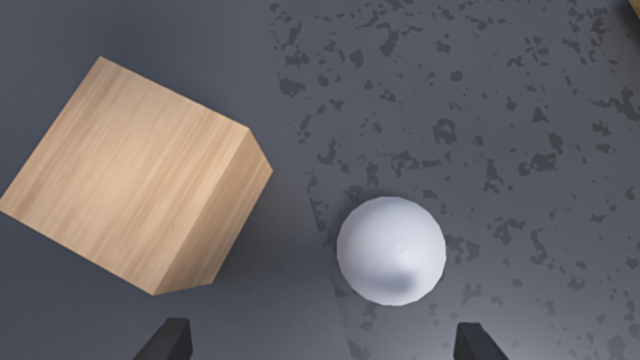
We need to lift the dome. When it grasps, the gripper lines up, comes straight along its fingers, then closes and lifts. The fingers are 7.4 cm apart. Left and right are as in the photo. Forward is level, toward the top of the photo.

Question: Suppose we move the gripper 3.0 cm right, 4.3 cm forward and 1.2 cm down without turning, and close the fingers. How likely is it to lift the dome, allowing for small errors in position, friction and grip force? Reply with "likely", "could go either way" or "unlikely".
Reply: unlikely
